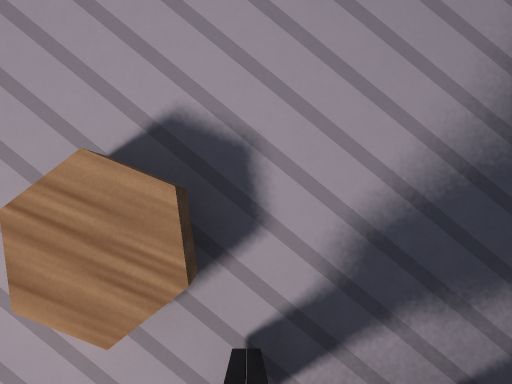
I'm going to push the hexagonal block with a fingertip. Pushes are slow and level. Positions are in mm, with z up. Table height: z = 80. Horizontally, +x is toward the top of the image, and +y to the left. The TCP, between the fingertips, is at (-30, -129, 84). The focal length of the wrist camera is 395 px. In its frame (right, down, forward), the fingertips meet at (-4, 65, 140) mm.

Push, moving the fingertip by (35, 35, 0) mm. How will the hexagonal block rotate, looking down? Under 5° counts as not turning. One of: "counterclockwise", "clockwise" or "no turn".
no turn
